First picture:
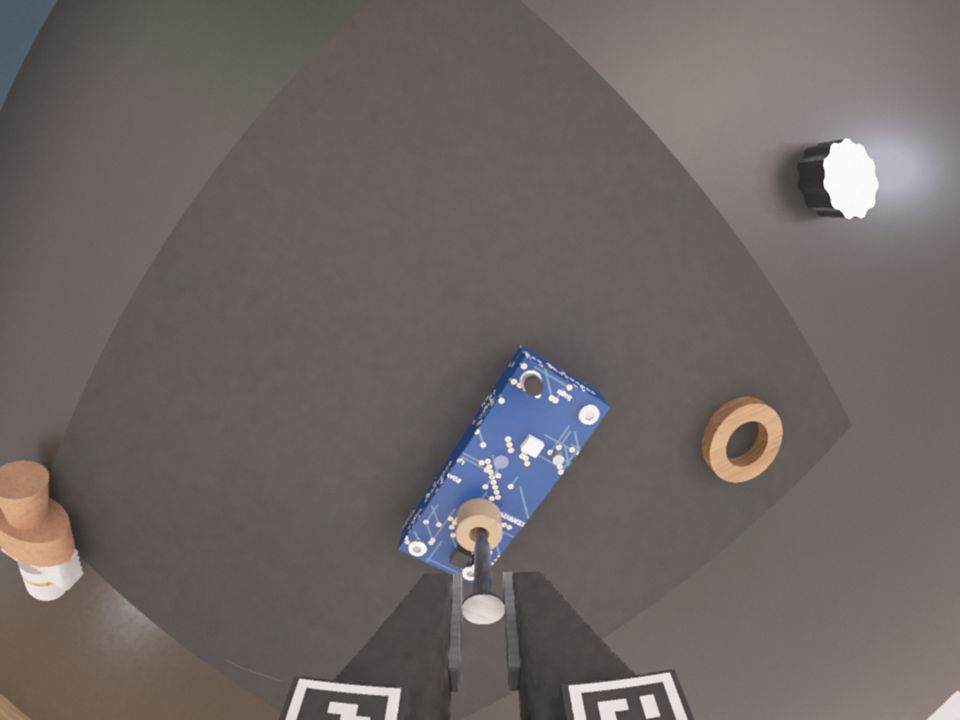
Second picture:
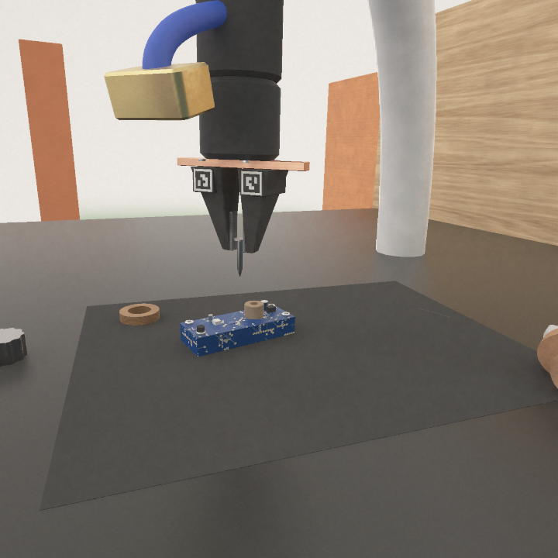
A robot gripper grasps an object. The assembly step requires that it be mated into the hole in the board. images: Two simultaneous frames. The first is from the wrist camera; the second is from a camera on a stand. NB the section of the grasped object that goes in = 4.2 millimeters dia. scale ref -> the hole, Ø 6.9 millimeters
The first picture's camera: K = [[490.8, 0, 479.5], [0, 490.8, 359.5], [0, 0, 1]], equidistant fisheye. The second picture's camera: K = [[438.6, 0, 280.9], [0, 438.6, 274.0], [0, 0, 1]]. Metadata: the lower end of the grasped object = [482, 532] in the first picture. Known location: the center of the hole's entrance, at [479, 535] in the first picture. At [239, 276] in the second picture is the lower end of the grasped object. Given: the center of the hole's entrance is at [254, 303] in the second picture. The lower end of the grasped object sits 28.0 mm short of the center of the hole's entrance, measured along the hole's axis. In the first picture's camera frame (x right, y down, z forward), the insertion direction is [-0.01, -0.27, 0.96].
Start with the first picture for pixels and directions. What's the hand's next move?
Shift the object 21.3 mm away from the viewer. Then push it straight in.

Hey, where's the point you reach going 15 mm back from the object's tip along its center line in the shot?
[482, 568]

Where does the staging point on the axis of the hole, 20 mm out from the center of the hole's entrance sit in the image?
[479, 573]

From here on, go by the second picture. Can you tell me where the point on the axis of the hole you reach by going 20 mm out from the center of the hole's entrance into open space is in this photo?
[254, 279]

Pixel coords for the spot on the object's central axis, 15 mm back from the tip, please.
[239, 257]

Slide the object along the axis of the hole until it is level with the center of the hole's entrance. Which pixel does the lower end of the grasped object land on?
[239, 311]

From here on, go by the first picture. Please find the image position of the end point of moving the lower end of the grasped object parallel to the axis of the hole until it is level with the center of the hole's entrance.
[481, 480]
